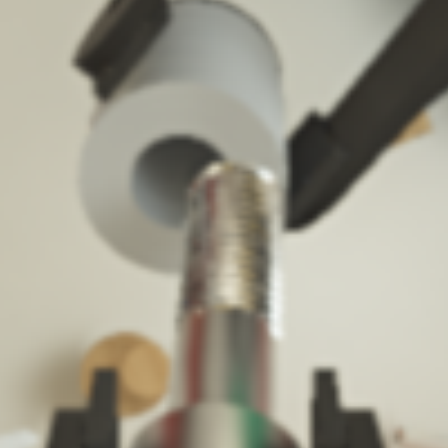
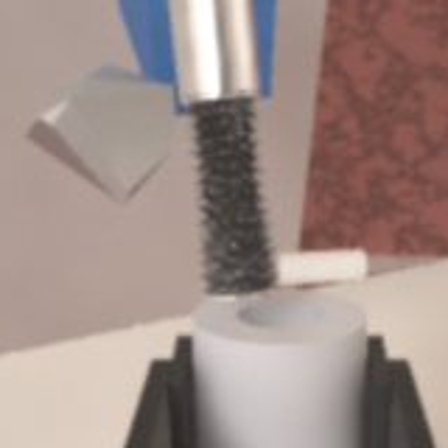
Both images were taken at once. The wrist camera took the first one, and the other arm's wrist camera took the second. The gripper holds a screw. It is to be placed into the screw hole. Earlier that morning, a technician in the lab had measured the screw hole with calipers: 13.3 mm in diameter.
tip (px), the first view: (236, 199)
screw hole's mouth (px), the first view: (181, 182)
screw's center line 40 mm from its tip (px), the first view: (220, 416)
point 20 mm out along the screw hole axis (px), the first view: (172, 251)
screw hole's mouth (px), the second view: (279, 314)
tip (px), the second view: (241, 294)
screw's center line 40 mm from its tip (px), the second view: (212, 12)
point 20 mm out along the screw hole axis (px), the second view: (279, 184)
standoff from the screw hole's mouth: 5 mm
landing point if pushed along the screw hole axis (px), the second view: (241, 323)
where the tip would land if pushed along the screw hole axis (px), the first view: (237, 184)

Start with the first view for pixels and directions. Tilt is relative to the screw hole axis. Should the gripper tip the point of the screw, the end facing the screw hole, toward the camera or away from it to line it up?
Away from it

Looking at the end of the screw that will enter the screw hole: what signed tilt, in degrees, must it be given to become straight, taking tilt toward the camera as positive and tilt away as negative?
-10°
